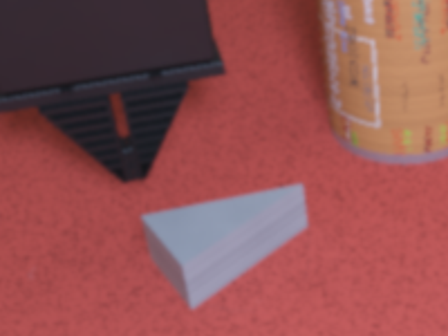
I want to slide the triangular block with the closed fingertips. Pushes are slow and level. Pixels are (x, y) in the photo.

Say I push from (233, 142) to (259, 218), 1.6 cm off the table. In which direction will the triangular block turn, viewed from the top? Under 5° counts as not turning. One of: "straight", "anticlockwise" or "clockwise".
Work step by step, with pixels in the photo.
In the photo, it goes mostly down.
The center of mass is at (214, 242). Projected to the push's height, it's at (212, 233).
The push's line passes right of the center of mass.
Pushing down, right of the center of mass, turns it clockwise.
Answer: clockwise
